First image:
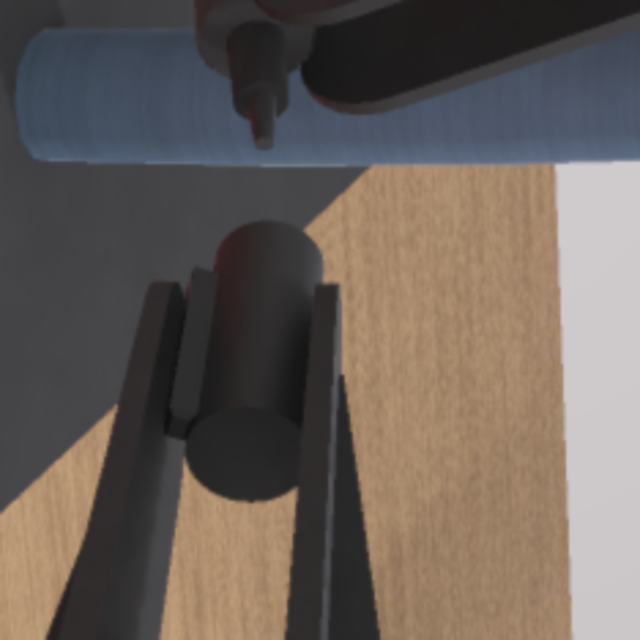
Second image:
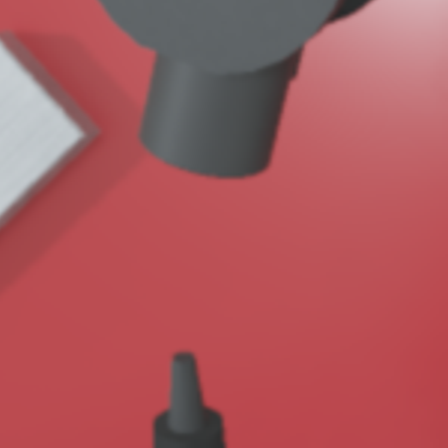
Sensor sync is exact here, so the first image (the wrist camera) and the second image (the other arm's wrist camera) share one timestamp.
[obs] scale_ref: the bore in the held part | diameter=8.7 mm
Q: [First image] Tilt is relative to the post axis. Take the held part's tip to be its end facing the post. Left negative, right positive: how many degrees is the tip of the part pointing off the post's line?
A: 6°
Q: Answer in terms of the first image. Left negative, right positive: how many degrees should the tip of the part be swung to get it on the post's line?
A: -6°
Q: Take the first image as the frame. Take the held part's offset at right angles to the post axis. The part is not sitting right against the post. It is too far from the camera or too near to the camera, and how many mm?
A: Too near to the camera, by 3.0 mm.
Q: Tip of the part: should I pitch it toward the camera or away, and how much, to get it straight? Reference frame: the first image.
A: Toward, 14°
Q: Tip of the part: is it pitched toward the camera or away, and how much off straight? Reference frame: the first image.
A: Away, 14°
